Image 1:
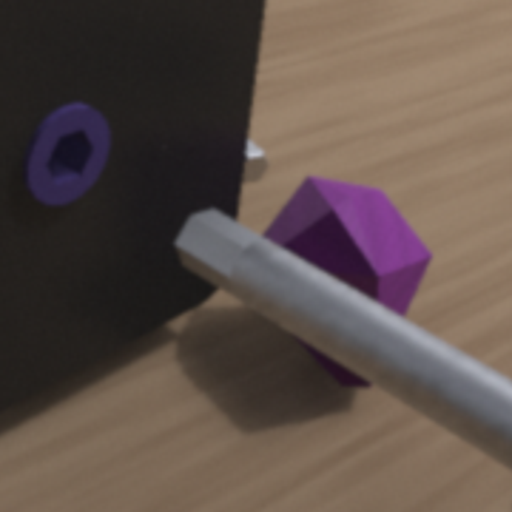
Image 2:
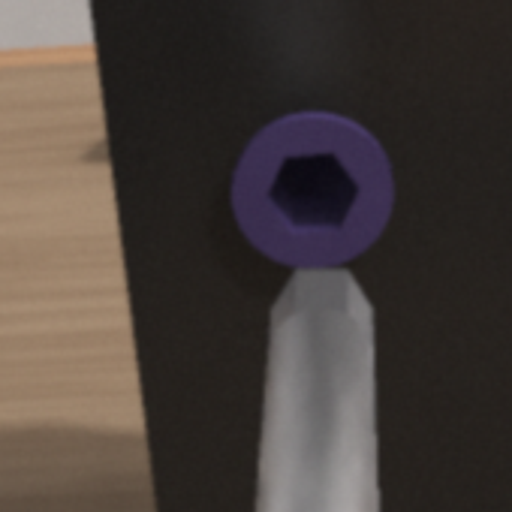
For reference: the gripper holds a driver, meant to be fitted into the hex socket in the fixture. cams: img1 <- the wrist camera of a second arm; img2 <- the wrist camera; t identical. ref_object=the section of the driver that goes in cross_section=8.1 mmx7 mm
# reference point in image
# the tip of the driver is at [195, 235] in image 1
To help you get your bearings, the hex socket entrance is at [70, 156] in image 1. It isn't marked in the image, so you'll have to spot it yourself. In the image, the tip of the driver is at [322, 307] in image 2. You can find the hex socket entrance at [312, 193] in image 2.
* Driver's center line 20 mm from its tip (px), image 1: [313, 306]
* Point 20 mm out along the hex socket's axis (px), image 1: [173, 216]
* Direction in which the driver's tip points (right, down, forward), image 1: [-0.73, -0.40, 0.56]
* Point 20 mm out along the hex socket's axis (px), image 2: [319, 277]
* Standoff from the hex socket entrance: 24.0 mm
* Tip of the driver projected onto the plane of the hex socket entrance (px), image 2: [314, 203]
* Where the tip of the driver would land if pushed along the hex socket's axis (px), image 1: [70, 162]

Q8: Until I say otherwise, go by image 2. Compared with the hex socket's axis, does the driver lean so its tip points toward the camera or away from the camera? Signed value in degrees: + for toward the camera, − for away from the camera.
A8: -1

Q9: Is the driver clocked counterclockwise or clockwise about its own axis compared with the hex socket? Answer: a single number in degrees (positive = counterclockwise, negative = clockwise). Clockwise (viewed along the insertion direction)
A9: -5

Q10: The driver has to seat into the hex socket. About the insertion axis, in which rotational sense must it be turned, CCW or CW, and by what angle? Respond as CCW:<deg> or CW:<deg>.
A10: CCW:5

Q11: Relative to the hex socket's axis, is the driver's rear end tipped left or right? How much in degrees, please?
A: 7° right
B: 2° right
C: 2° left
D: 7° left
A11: C

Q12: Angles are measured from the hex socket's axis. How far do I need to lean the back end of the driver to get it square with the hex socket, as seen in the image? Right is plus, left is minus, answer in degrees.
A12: 2°

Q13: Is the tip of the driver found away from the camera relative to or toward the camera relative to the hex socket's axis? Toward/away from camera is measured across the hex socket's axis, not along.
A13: Away

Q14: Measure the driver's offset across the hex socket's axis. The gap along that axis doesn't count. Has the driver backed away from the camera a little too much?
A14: Yes
